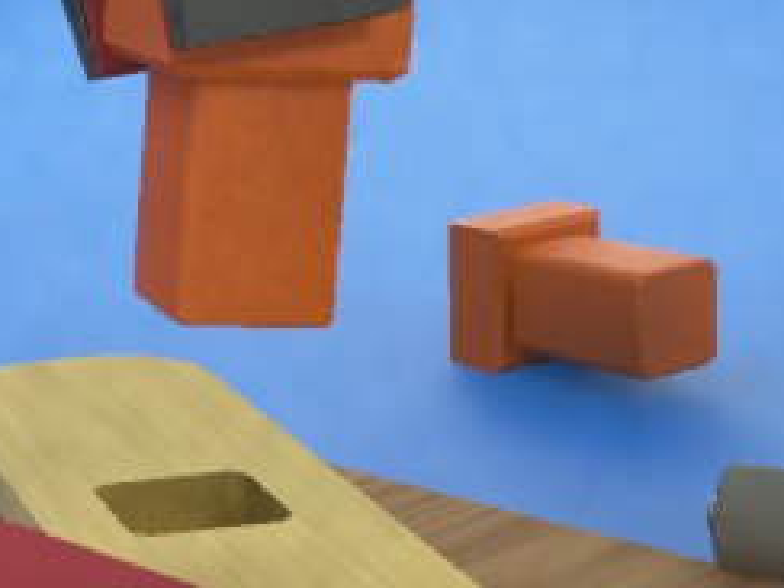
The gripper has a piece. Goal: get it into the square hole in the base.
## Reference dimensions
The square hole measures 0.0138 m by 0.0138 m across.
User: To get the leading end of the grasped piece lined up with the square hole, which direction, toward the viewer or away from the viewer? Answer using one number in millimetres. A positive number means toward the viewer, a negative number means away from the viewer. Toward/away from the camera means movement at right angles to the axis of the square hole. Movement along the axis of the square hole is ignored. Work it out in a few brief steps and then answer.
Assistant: Lower end at (230, 309), square hole at (190, 502)
Gap along the axis ≈ 16.8 mm
Pushed straight in, it lands at (238, 505)
Its miss has a component of 3.7 px toward the viewer
Scale that way ≈ 3.96 px/mm
Offset = 3.7 / 3.96 = 0.9 mm
=> -0.9

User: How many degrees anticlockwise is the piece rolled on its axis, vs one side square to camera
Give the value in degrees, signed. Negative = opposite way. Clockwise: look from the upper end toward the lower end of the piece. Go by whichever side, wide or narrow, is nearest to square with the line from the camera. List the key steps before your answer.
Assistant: Across its lower end, its midline runs from (150, 308) to (309, 310)
Square to the camera, that would run from (146, 302) to (314, 316)
So it's rolled about 20° anticlockwise
=> 20

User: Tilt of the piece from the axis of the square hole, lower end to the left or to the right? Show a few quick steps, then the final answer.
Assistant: Lower end at (230, 309)
20 mm back along its center line: (248, 66)
If it were straight, that would be at (220, 67)
The difference has a component of 28.3 px to the right
At about 12.75 px/mm, that's 28.3 / 12.75 = 2.2 mm
Its upper end leans asin(2.2 / 20) = 6° that way, so its lower end points to the left
=> Left

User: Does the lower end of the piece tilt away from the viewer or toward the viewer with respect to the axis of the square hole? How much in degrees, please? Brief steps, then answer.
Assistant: If it were straight, the piece would be seen about 76° from end-on
It's seen about 78° from end-on
Its upper end leans 78 - 76 = 2° away from the viewer, so its lower end points toward the viewer
=> Toward, 2 deg

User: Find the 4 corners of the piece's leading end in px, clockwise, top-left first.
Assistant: (126, 290), (280, 293), (340, 329), (175, 327)

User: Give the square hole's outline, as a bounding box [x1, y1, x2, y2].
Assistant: [88, 469, 299, 538]
